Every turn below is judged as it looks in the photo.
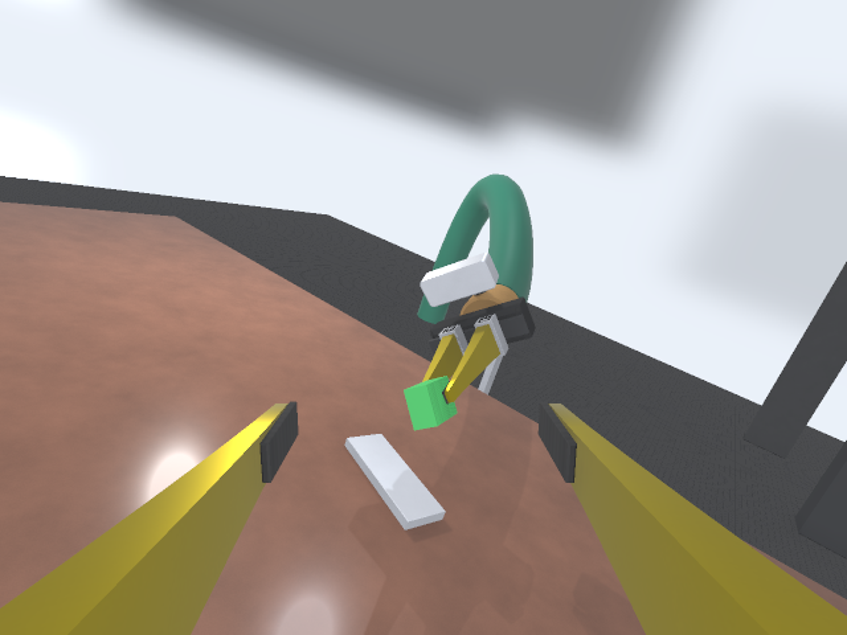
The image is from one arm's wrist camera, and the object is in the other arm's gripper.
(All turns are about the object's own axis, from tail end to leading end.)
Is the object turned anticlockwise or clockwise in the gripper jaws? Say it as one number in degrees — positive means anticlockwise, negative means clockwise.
0.0
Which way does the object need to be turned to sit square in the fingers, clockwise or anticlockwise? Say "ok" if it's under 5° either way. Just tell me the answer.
ok
